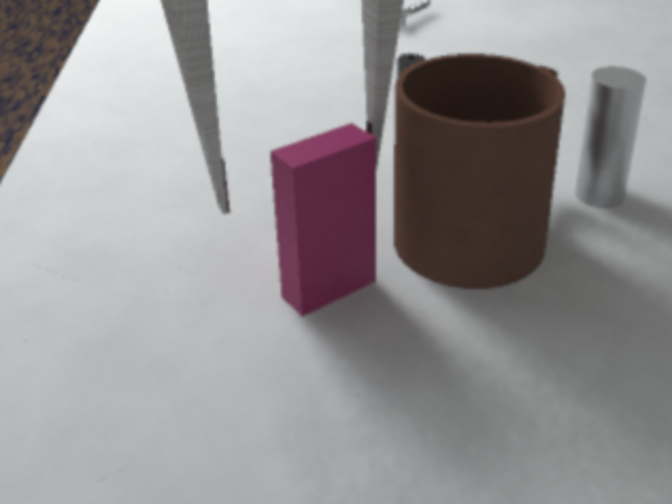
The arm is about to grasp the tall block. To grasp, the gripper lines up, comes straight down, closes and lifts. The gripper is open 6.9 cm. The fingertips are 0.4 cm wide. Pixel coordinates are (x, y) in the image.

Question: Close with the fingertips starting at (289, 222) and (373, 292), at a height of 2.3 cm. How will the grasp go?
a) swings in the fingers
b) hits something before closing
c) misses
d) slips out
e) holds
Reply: e
